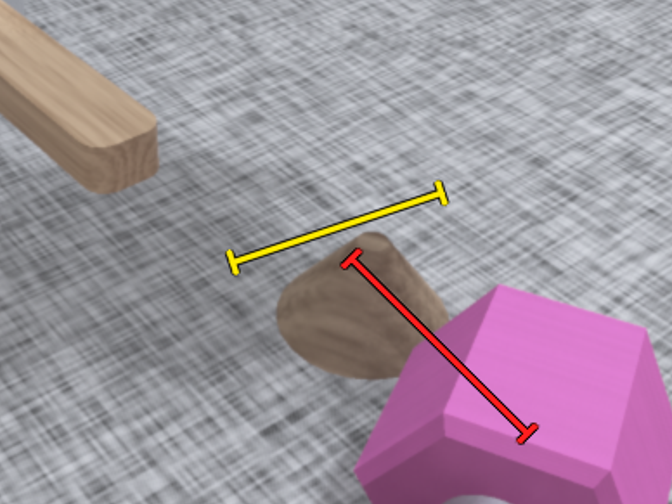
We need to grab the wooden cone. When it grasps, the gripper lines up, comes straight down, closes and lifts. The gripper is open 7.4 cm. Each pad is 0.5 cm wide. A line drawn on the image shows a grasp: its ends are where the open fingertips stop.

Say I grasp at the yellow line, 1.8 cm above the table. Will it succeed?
No
